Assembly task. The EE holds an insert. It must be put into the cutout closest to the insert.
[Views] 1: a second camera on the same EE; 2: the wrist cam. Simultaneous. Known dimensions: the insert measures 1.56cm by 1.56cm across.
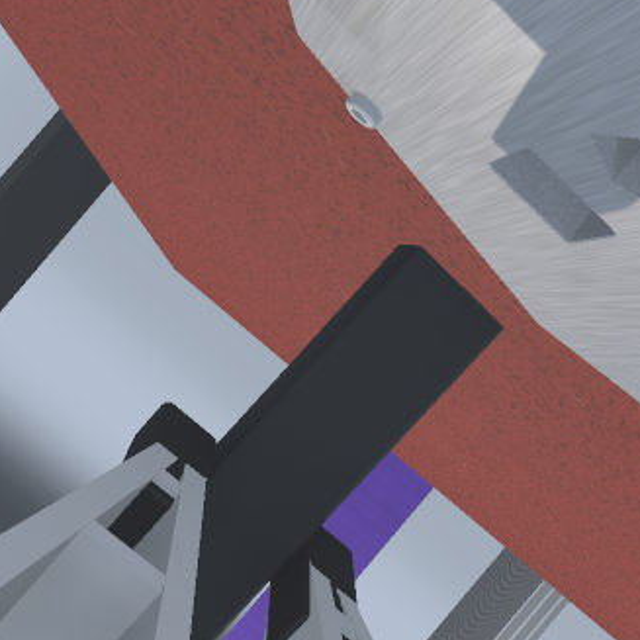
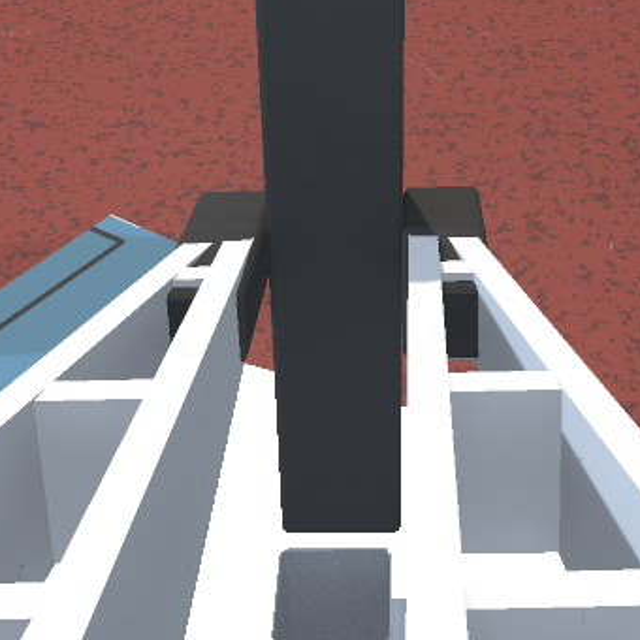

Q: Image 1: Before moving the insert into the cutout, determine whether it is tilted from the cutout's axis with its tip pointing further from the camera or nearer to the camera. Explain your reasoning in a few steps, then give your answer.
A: If it were straight, the insert would be seen about 78° from end-on
It's seen about 82° from end-on
Its back end leans 82 - 78 = 4° further from the camera, so its tip points nearer to the camera
So: Nearer

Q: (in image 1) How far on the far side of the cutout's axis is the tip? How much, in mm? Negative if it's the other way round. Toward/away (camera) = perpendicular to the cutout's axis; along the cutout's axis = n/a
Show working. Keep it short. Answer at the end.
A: Image 1: tip at (449, 285), cutout at (549, 198)
Image 2: tip at (343, 491), cutout at (333, 593)
Let g be the gap along the axis, d the offset away from image 1's camera, and s the offset to the right in image 1
s ≈ -2.7 mm
In image 1 it looks 16.8 mm out along the axis: 0.95 g + 0.32 d = 16.8
In image 2 it looks 13.0 mm out along the axis: 0.63 g + 0.77 d - 0.09 s = 13.0
Solving: g = 16.7 mm, d = 2.9 mm
So: 2.9

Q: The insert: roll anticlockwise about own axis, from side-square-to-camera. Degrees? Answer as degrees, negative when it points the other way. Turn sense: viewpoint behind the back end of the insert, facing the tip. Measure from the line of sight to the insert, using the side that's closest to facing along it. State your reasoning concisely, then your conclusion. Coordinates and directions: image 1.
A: Across its tip, its midline runs from (408, 245) to (489, 324)
Square to the camera, that would run from (406, 245) to (492, 324)
So it's rolled about 11° clockwise
So: -11

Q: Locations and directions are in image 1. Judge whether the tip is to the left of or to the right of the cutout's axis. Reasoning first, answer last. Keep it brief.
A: Tip at (449, 285), cutout at (549, 198)
Gap along the axis ≈ 16.7 mm
Pushed straight in, it lands at (529, 191)
Its miss has a component of 20.0 px to the left
Scale that way ≈ 7.49 px/mm
Offset = 20.0 / 7.49 = 2.7 mm
So: Left
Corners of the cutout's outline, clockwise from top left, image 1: (486, 164), (528, 147), (616, 235), (567, 243)
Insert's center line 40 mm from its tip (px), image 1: (249, 502)
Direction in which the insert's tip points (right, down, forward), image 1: [0.68, -0.73, -0.06]
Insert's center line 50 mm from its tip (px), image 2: (336, 166)
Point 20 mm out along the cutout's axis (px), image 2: (326, 493)
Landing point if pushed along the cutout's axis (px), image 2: (348, 573)
